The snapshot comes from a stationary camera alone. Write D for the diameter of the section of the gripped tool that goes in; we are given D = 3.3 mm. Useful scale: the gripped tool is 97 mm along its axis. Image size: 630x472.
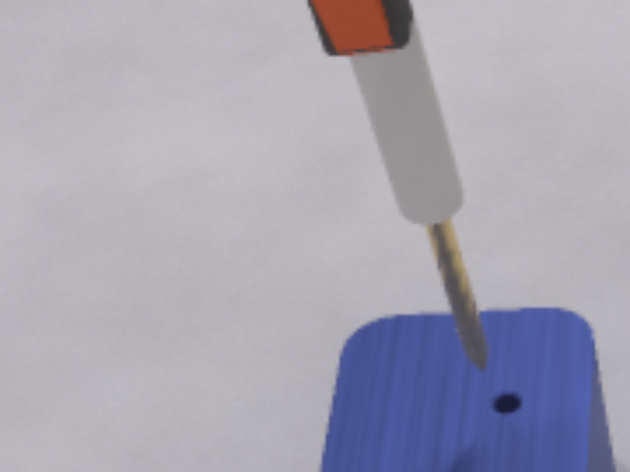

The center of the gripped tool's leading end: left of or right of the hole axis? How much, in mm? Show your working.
Tip at [482, 370], hole at [506, 402]
Gap along the axis ≈ 7.7 mm
Pushed straight in, it lands at [491, 409]
Its miss has a component of 16.4 px left
Scale that way ≈ 7.28 px/mm
Offset = 16.4 / 7.28 = 2.3 mm
Answer: left, 2.3 mm
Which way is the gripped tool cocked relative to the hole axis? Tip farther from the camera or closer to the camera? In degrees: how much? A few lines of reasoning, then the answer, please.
If it were straight, the gripped tool would be seen about 46° from end-on
It's seen about 35° from end-on
Its top leans 46 - 35 = 11° closer to the camera, so its tip points farther from the camera
Answer: farther, 11°
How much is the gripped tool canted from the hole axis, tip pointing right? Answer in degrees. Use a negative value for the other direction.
2
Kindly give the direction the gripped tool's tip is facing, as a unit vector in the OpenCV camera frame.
[0.03, 0.54, 0.84]
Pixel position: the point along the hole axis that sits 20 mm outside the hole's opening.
[484, 298]
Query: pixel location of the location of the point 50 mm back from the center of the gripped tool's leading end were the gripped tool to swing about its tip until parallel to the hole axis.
[417, 76]
